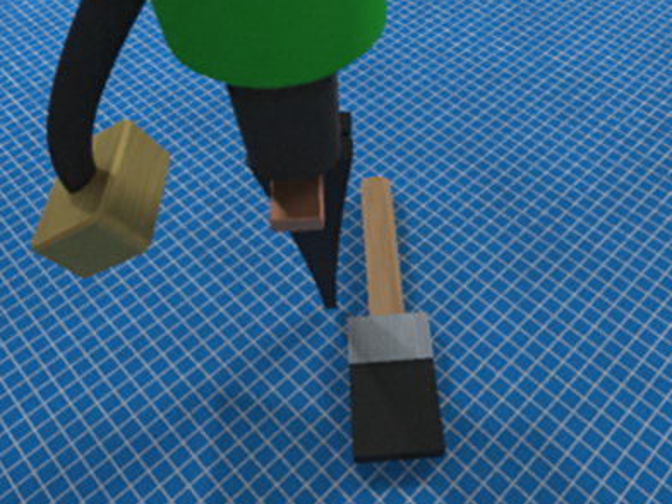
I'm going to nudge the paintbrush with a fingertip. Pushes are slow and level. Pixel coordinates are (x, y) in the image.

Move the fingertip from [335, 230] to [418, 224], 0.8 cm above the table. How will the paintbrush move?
It slides, and turns clockwise by about 20° (seen from above).
